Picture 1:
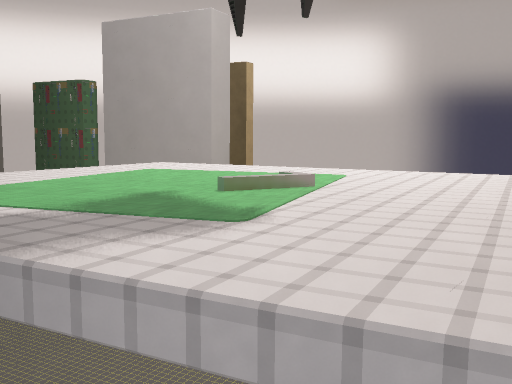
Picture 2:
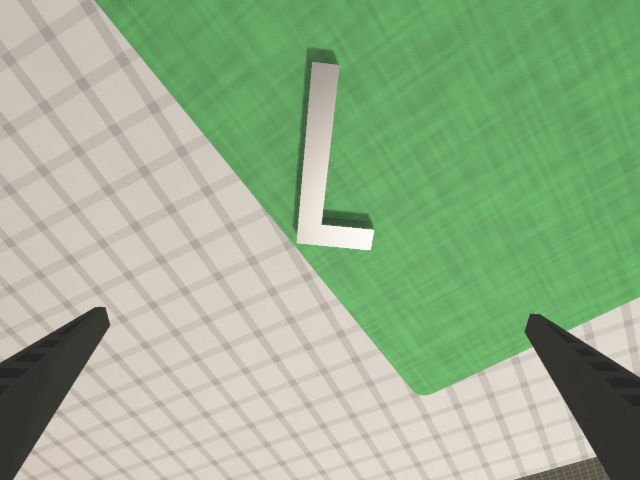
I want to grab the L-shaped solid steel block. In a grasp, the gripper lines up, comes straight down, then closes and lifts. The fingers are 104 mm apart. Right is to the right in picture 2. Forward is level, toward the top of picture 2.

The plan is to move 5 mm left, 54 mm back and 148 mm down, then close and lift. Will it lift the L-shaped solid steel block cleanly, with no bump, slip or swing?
No.
